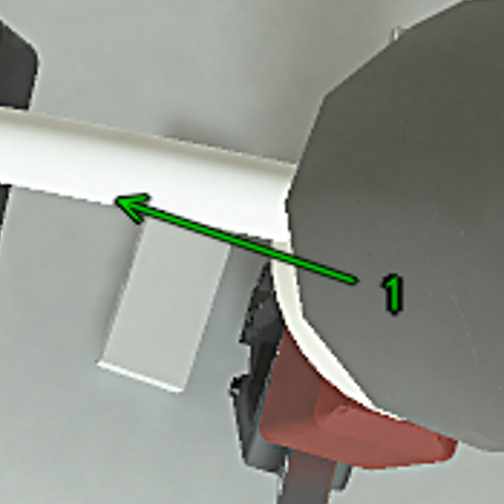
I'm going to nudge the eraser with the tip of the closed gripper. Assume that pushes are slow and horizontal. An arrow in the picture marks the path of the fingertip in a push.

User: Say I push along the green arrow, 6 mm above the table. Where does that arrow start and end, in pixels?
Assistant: From [353, 280] to [120, 201]

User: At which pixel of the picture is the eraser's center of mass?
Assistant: [172, 275]

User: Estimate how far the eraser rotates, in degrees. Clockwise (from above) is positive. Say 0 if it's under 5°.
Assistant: -61
